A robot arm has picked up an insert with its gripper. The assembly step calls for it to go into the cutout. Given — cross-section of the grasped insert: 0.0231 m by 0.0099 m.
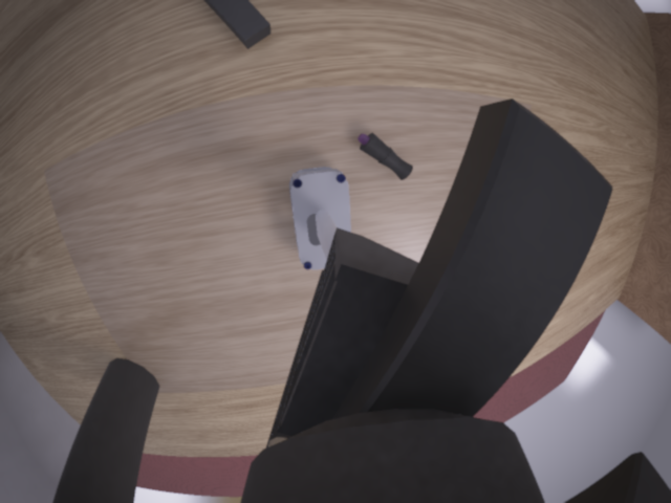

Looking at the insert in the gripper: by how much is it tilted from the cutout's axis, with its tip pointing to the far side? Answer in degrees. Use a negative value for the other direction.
0
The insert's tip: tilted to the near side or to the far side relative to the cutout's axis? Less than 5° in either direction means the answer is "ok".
ok
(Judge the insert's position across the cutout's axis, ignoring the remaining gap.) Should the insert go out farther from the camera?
Yes
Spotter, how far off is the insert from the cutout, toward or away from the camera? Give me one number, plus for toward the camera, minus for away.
+1.6 mm
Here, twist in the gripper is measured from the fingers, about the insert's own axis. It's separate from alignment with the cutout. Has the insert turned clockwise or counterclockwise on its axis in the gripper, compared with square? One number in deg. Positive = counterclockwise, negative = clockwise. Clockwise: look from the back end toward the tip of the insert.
+23
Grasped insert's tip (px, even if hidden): (323,224)
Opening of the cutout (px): (315,230)
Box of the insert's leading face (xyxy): [316, 210, 329, 238]
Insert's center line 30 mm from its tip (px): (330,241)
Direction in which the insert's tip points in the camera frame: [-0.20, -0.42, 0.88]
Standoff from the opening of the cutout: 0.1 mm
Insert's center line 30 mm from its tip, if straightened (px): (330,241)
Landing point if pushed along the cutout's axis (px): (323,224)
